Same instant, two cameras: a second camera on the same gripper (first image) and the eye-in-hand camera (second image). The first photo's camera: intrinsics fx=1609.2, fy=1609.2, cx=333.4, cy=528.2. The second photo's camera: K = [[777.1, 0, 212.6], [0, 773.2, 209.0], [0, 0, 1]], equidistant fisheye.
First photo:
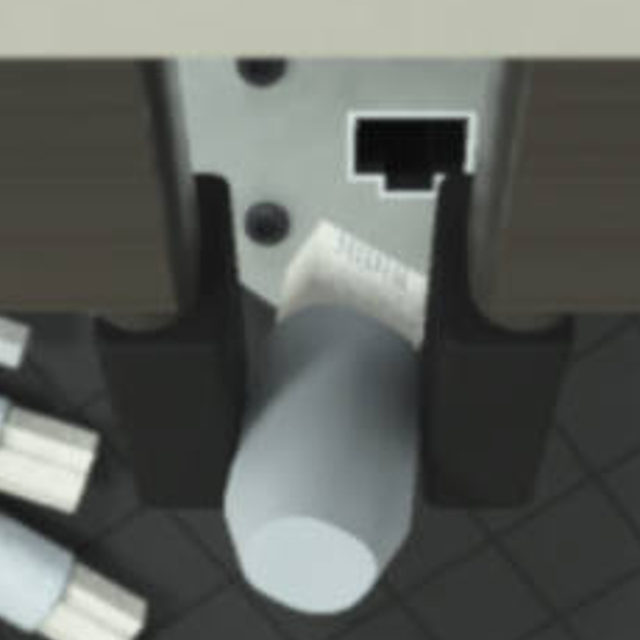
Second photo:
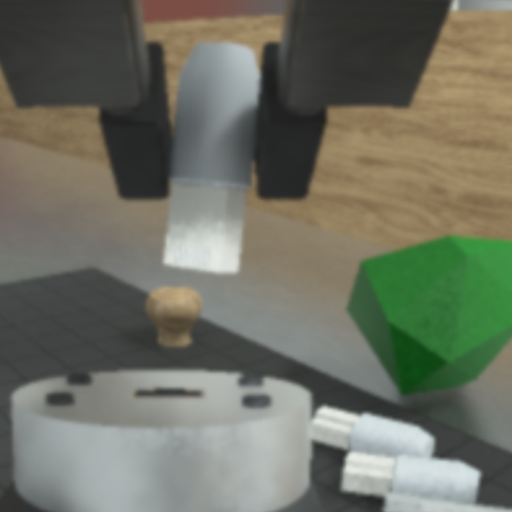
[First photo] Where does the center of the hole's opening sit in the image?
(410, 146)
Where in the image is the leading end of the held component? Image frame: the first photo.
(357, 272)
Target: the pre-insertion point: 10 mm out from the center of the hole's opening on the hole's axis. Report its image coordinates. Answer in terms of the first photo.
(414, 200)
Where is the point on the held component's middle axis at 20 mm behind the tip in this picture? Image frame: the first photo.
(335, 402)
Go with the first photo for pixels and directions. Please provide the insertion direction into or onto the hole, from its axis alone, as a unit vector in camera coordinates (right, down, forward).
[0.00, -0.72, 0.70]
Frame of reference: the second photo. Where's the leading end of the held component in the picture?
(200, 268)
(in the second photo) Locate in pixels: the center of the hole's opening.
(168, 393)
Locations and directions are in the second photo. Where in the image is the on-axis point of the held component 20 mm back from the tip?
(212, 158)
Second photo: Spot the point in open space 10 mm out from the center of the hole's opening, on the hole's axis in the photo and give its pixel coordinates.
(167, 340)
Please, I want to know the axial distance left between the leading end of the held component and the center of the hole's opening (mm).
23
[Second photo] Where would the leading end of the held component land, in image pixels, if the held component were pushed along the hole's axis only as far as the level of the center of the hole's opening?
(200, 394)
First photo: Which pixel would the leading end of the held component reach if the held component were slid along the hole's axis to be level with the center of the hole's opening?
(354, 140)
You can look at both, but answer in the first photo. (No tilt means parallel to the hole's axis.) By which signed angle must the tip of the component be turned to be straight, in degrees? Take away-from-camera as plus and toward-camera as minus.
-3°
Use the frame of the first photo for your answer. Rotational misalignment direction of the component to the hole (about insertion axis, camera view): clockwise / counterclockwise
clockwise
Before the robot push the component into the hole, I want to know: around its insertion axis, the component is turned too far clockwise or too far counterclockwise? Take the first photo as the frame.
Too far clockwise
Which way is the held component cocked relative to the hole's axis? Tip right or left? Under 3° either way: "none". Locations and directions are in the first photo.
right
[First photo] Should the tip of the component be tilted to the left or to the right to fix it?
The tip should be tilted to the left.
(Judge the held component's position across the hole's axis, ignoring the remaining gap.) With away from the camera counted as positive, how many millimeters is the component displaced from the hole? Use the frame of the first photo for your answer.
-1 mm
